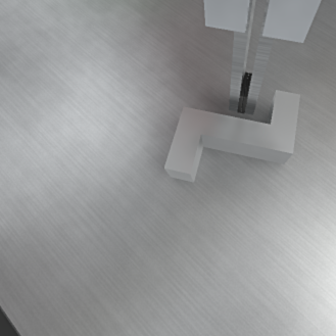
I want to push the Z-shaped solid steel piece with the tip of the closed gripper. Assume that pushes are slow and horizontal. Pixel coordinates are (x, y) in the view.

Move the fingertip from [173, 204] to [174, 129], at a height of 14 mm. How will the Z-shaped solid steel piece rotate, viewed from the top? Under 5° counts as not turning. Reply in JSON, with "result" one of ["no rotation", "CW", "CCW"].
{"result": "CW"}
